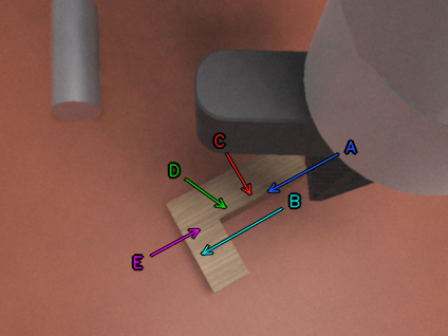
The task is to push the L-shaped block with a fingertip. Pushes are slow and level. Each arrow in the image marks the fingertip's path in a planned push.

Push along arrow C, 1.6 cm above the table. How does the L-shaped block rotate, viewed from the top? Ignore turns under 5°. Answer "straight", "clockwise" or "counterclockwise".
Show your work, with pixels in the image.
The push goes from [226, 153] to [250, 193].
In the image, it goes mostly down.
The center of mass is at [230, 210].
The push's line passes right of the center of mass.
Pushing down, right of the center of mass, turns it clockwise.
Answer: clockwise
